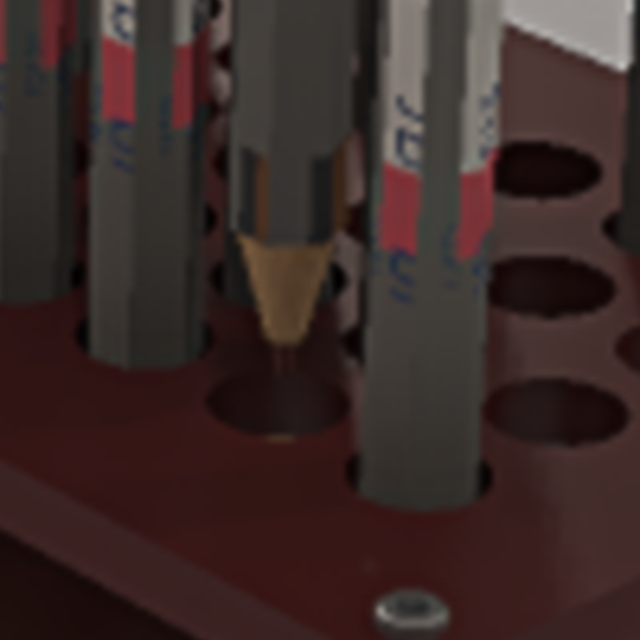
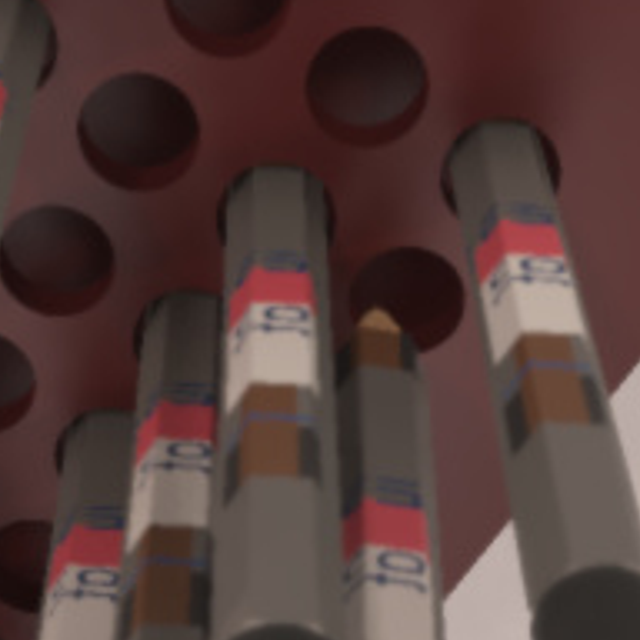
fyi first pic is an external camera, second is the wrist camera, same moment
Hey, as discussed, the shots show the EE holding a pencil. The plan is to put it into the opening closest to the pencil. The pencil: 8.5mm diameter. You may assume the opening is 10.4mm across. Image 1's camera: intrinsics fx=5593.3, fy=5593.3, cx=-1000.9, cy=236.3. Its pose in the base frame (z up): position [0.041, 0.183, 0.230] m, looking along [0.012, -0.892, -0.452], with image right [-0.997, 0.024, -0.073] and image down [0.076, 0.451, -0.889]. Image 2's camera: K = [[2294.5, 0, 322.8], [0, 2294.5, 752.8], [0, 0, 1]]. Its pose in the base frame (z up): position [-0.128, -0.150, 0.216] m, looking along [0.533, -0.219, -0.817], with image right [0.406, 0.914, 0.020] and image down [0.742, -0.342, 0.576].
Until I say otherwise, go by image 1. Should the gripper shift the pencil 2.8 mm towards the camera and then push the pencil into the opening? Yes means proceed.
Yes. It's already straight, so go ahead.
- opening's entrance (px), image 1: (278, 403)
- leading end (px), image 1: (283, 372)
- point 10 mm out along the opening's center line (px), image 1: (282, 281)
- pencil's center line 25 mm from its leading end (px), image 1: (293, 61)
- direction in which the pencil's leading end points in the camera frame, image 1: [0.07, 0.90, 0.43]
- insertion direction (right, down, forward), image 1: [0.07, 0.89, 0.45]
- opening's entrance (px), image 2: (407, 301)
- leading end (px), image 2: (375, 309)
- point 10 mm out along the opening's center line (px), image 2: (413, 350)
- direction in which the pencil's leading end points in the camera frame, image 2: [0.01, -0.58, 0.81]
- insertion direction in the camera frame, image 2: [-0.02, -0.58, 0.82]
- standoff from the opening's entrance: 1.0 mm
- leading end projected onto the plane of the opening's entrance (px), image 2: (375, 304)
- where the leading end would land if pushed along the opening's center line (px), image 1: (283, 385)

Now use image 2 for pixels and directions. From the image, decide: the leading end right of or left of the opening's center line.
left
